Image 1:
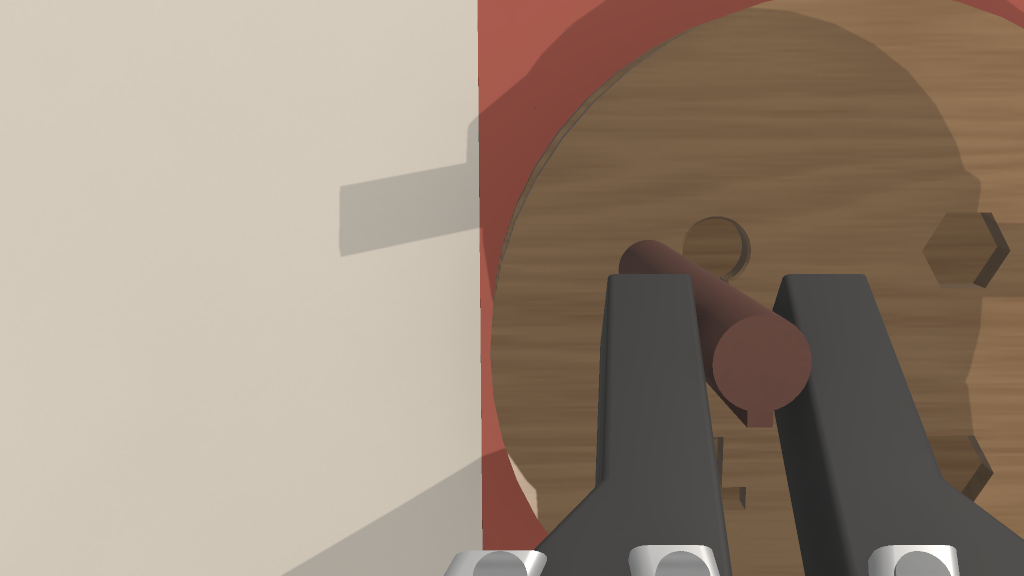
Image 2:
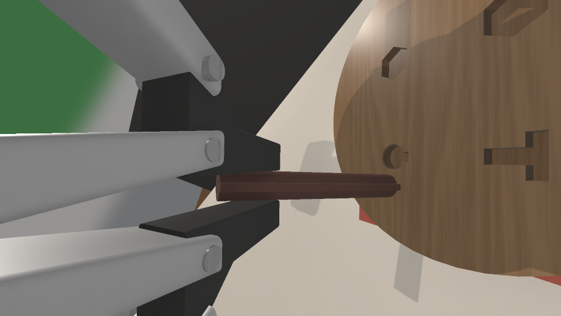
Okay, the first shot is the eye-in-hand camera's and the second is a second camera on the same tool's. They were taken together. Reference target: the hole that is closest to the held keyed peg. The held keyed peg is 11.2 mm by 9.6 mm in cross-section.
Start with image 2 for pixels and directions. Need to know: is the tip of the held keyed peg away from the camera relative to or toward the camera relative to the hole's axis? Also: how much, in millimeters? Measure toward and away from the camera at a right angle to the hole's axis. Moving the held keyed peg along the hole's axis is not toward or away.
toward, 1.4 mm
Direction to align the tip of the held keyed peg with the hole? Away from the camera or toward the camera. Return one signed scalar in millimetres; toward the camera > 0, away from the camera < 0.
-1.4
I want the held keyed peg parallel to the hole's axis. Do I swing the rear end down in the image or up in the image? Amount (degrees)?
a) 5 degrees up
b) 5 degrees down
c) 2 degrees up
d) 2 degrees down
d
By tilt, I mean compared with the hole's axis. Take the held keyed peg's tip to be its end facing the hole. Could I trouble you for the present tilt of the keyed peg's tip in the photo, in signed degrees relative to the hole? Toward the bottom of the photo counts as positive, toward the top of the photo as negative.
+2°
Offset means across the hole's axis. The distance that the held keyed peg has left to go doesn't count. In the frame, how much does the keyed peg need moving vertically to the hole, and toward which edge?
12.1 mm, toward the top edge
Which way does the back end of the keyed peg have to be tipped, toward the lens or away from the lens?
Toward the lens
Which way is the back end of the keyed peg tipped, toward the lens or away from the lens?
Away from the lens
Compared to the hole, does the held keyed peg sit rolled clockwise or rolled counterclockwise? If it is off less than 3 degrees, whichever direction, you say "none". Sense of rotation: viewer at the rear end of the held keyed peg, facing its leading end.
none
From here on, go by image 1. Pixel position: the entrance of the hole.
(715, 251)
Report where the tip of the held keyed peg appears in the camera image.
(648, 269)
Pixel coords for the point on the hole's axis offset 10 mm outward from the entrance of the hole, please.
(727, 261)
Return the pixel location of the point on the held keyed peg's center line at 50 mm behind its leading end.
(716, 325)
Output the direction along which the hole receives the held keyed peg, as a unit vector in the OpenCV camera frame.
[0.00, -0.19, 0.98]
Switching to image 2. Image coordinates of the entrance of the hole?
(393, 157)
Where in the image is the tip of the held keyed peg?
(387, 185)
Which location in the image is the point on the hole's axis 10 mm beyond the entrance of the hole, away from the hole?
(376, 157)
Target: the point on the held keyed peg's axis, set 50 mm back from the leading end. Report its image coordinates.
(277, 185)
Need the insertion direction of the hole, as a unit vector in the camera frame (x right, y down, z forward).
[0.91, 0.02, 0.42]
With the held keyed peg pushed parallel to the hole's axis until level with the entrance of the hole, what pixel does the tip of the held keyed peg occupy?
(396, 185)
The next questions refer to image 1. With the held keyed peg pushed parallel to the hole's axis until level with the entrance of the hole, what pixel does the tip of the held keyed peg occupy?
(643, 263)
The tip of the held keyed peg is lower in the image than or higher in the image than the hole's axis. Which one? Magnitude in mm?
lower, 2.0 mm
